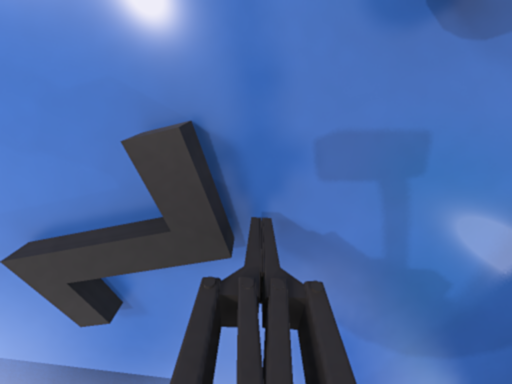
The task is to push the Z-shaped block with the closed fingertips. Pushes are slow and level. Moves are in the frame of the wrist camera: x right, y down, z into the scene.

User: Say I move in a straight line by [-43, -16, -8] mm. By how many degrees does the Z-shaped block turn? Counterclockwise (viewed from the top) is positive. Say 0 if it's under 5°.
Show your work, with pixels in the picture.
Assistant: The push goes from [260, 232] to [188, 207].
In the picture, it goes mostly left.
The center of mass is at [122, 249]. Projected to the push's height, it's at [118, 253].
The push's line passes above the center of mass.
Pushing left, above the center of mass, turns it counterclockwise.
Answer: 9
